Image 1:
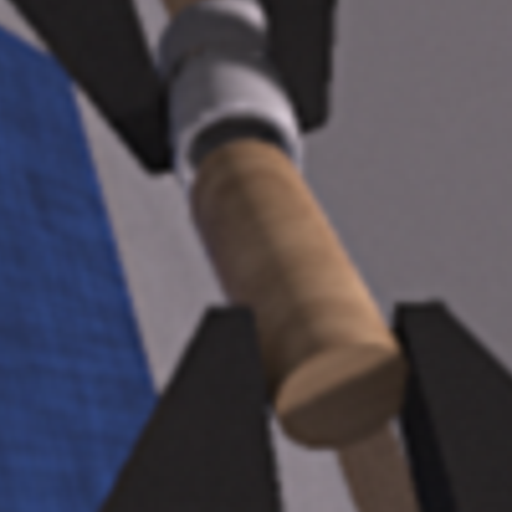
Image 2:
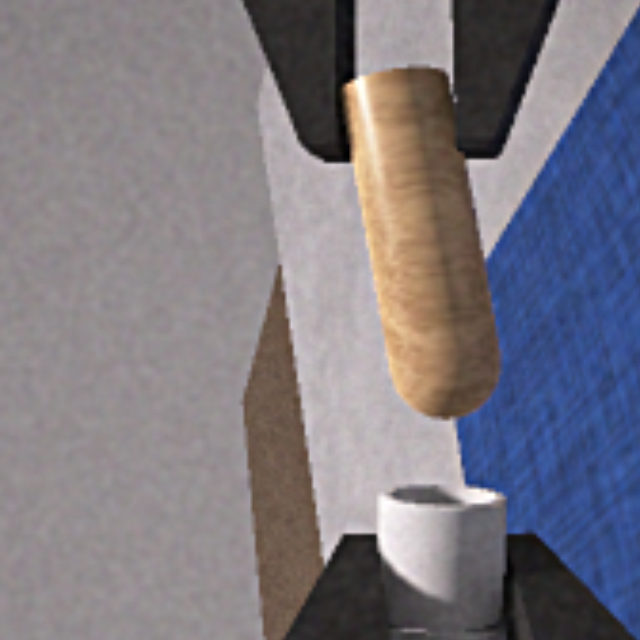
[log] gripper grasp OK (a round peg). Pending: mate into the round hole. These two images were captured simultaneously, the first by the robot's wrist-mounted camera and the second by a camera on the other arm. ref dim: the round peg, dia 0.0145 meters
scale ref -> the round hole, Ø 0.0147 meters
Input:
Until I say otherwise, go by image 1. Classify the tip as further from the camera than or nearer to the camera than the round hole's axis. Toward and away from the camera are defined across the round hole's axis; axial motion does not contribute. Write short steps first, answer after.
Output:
Image 1: tip at (231, 169), round hole at (238, 160)
Image 2: tip at (454, 417), round hole at (443, 494)
Let g be the gap along the axis, d the offset away from image 1's camera, and s the offset to the right in image 1
s ≈ -1.1 mm
In image 1 it looks 1.0 mm out along the axis: 0.52 g + 0.85 d = 1.0
In image 2 it looks 10.0 mm out along the axis: 0.98 g + 0.18 d = 10.0
Solving: g = 11.3 mm, d = -5.7 mm
Answer: nearer

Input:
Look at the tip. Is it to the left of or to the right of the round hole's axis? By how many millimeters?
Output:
1.1 mm left

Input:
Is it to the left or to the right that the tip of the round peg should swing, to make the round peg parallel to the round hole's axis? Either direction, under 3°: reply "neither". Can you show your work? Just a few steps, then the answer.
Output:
Tip at (231, 169)
30 mm back along its center line: (301, 310)
If it were straight, that would be at (253, 313)
The difference has a component of 48.2 px to the right
At about 9.16 px/mm, that's 48.2 / 9.16 = 5.3 mm
Its tail end leans asin(5.3 / 30) = 10° that way, so its tip points to the left
Answer: right
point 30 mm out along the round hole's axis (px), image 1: (259, 291)
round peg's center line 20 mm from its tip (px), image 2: (428, 265)
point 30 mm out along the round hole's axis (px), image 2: (446, 274)
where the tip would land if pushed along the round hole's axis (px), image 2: (451, 502)
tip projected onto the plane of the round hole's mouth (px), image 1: (224, 126)

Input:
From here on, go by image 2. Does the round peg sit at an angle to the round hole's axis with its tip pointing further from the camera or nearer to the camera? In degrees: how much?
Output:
2° nearer

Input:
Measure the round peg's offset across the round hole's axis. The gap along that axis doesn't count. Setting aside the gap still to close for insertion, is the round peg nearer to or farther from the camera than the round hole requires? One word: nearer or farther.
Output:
nearer

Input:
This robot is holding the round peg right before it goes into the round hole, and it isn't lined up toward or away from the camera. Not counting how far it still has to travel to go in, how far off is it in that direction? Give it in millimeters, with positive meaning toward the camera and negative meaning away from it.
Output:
+5.7 mm
